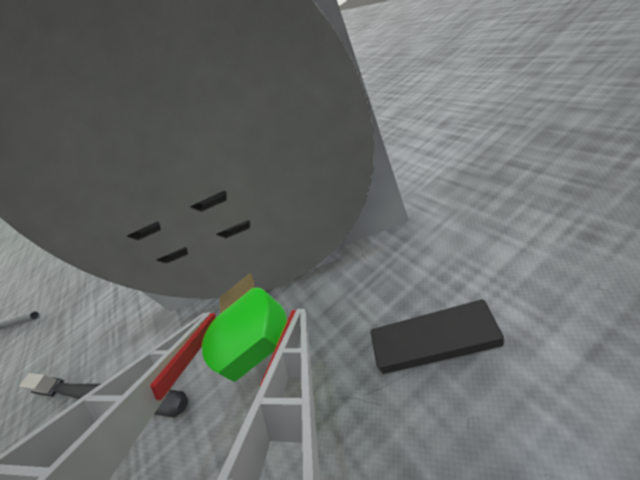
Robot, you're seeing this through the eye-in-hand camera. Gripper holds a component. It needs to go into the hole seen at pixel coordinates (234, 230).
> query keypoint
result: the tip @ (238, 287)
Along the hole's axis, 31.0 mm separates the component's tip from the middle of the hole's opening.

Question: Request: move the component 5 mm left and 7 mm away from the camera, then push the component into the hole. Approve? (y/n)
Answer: No. That move goes the wrong way. Tilt the component's back end 8.3° left and 17.5° away from the camera, pivoting on its tip. Turn it 8.3° clockwise, as seen from its back end. Shift the component 5 mm left and 7 mm towards the camera. Then guide it straight in.

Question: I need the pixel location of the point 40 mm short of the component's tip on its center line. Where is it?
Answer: (247, 352)

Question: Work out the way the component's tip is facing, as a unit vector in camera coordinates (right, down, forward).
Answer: [-0.30, -0.44, 0.84]

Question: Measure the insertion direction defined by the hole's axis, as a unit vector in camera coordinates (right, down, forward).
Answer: [-0.09, -0.68, 0.73]

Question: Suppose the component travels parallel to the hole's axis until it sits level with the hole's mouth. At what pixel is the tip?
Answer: (243, 241)

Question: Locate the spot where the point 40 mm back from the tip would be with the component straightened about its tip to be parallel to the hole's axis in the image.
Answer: (227, 373)
